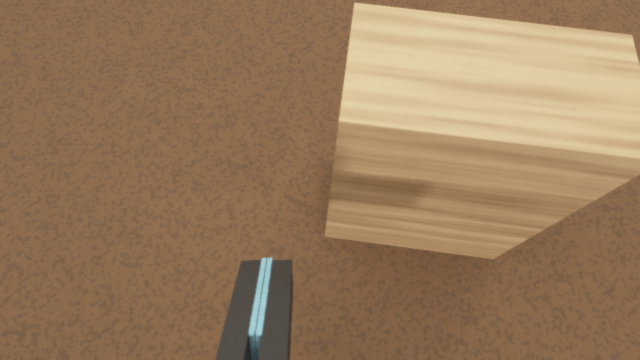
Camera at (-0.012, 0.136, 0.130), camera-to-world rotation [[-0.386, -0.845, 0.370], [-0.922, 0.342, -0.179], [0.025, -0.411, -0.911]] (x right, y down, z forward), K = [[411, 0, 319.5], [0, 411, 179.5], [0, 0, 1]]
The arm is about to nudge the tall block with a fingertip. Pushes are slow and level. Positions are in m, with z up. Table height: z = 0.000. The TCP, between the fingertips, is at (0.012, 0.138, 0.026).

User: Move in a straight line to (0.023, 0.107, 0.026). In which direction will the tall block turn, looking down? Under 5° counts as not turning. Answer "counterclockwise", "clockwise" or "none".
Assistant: clockwise

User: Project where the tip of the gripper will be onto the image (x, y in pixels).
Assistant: (360, 190)
